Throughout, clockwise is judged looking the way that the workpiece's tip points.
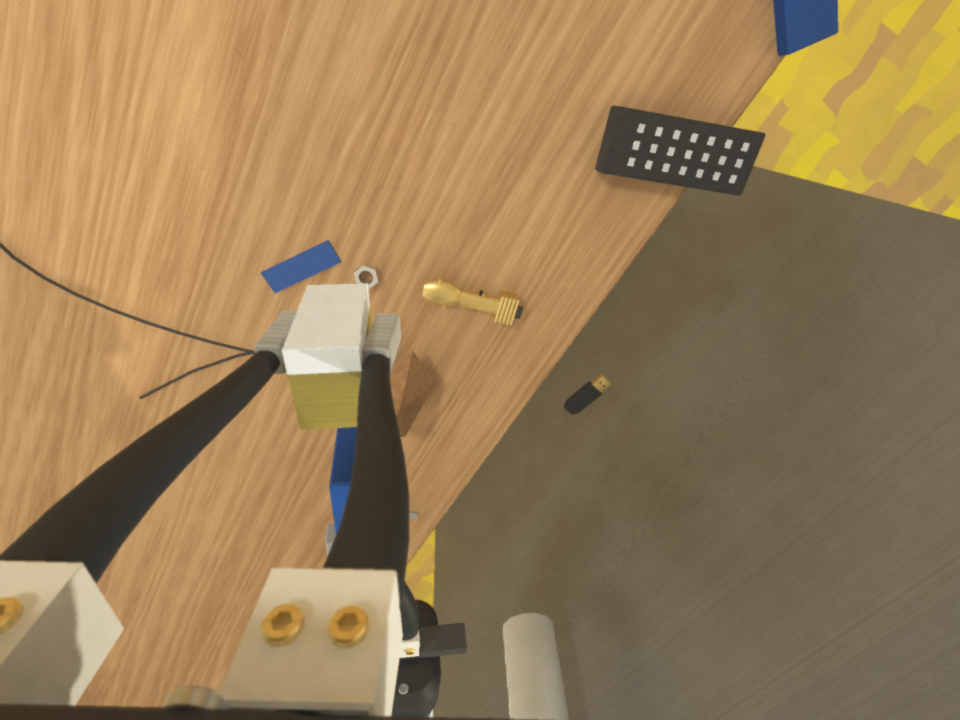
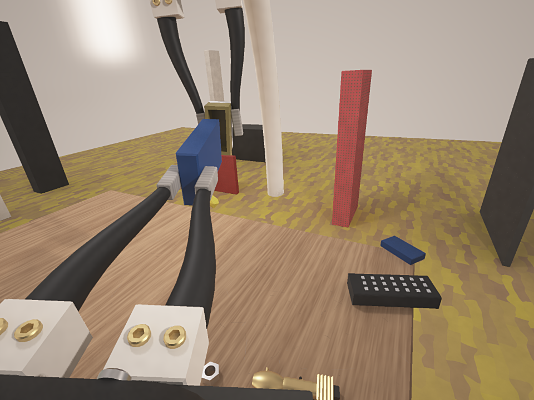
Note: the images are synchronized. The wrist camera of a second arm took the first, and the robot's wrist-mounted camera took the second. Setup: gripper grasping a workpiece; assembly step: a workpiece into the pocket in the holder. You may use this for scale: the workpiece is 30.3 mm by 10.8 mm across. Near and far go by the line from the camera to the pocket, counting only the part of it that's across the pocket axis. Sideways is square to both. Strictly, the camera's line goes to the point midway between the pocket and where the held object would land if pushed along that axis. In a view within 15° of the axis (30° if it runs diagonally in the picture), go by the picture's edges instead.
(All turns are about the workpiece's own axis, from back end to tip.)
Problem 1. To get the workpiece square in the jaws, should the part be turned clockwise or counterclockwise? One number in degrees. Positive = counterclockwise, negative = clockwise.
0
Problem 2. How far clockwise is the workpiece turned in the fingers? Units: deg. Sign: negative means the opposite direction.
0
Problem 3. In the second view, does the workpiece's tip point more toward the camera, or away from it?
Away
